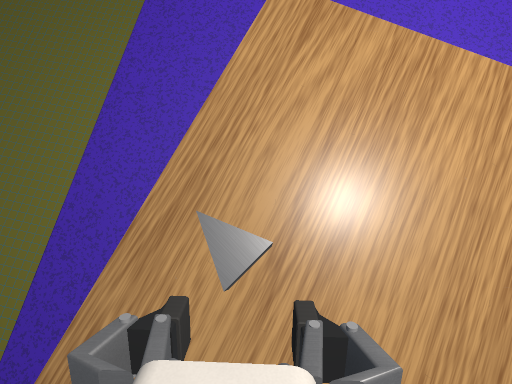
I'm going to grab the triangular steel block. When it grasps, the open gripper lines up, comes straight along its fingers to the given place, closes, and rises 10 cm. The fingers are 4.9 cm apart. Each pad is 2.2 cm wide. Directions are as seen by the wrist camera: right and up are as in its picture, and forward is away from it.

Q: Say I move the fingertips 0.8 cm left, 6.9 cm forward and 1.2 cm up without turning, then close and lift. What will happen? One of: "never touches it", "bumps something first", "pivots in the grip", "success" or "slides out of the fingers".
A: slides out of the fingers

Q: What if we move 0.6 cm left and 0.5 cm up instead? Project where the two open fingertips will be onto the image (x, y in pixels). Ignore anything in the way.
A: [177, 309] and [279, 312]

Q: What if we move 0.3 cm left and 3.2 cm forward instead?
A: [197, 296] and [281, 299]

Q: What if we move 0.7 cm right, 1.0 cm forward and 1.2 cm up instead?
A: [208, 287] and [304, 290]

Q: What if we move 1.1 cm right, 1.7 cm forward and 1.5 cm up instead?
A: [216, 278] and [308, 281]
